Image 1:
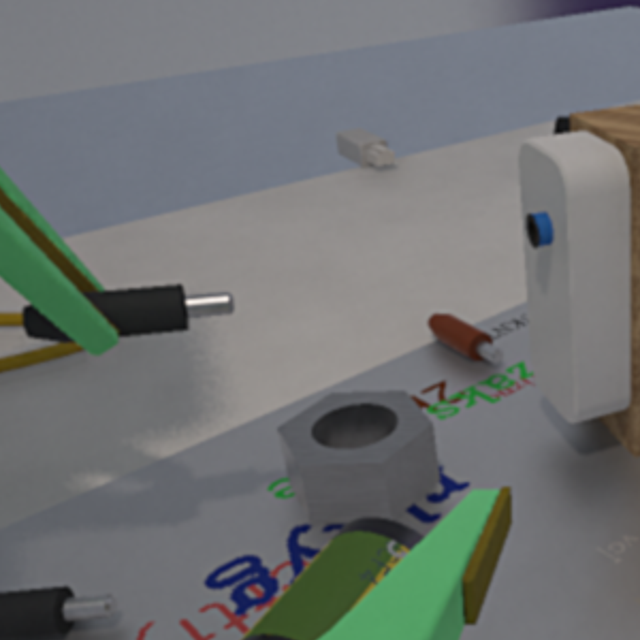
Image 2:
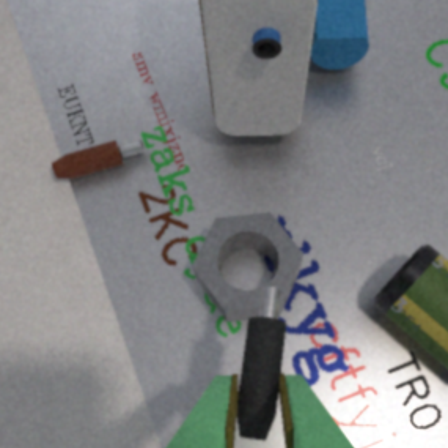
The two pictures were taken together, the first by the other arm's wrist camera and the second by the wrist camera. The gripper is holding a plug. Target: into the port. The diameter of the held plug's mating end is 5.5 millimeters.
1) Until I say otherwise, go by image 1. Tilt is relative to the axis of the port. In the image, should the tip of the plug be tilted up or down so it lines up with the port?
up

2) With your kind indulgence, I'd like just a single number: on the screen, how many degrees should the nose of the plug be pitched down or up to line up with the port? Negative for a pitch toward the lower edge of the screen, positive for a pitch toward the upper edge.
+6°

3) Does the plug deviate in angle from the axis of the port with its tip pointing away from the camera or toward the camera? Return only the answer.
Toward

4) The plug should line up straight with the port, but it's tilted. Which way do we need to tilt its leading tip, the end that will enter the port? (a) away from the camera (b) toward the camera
a

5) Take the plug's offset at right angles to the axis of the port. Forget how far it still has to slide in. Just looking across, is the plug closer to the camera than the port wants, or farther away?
farther away

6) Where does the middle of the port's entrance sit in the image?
(532, 230)

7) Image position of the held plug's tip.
(233, 302)

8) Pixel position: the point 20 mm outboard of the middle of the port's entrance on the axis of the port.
(463, 243)

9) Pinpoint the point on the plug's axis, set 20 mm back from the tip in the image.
(143, 311)

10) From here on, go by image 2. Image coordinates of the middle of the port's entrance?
(266, 49)

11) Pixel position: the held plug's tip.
(271, 286)

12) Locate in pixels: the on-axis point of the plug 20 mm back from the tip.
(263, 352)

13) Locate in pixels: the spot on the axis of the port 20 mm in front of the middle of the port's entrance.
(268, 103)

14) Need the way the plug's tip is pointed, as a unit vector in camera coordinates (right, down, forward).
[0.13, -0.95, 0.29]

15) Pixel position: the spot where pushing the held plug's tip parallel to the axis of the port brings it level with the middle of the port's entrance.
(266, 58)

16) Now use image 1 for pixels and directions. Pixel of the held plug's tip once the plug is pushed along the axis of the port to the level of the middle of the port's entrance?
(533, 246)
